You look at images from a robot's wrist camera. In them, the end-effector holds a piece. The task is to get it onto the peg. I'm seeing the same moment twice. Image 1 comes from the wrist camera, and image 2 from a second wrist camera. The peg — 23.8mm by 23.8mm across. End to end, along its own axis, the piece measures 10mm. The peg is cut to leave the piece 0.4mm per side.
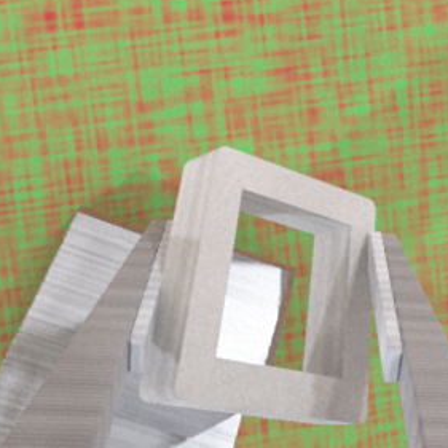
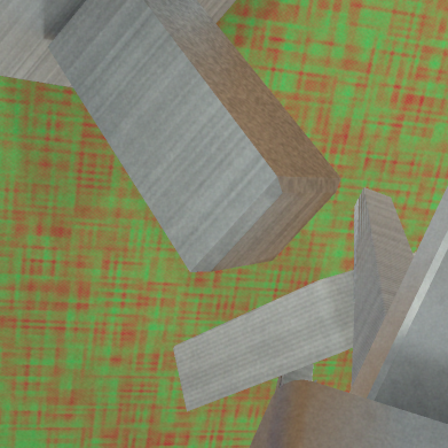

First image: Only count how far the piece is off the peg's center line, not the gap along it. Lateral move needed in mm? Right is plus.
-1.5 mm
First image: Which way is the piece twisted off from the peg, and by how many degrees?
Counterclockwise, 11°
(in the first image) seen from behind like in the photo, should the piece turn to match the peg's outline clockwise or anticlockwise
clockwise
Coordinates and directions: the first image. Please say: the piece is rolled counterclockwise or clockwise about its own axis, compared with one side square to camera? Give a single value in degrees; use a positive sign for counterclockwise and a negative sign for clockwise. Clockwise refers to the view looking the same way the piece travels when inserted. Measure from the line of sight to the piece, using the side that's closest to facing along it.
-19
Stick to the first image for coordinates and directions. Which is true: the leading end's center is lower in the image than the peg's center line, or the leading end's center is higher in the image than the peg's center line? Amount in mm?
Lower, 0.3 mm
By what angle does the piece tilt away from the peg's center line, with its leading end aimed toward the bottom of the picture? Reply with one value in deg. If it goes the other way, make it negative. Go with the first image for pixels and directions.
-5
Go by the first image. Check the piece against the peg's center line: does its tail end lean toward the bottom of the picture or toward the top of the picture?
Down
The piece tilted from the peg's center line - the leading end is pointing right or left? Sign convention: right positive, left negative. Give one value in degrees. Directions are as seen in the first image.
-21
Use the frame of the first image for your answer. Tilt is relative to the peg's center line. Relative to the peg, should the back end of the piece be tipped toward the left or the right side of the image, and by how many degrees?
Toward the left side, 21 degrees
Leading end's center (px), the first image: (254, 290)
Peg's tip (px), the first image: (226, 307)
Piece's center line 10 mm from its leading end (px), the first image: (290, 283)
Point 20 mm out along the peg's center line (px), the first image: (256, 277)
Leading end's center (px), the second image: (313, 293)
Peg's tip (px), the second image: (277, 229)
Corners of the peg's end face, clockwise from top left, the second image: (282, 193), (335, 192), (272, 260), (210, 271)
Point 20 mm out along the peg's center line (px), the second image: (340, 316)
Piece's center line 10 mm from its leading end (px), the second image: (330, 350)
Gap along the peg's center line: 13.6 mm
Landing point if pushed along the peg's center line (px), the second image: (271, 235)
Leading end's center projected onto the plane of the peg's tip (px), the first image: (234, 309)
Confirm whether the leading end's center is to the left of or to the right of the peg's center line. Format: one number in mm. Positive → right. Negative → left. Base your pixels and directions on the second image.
-1.4
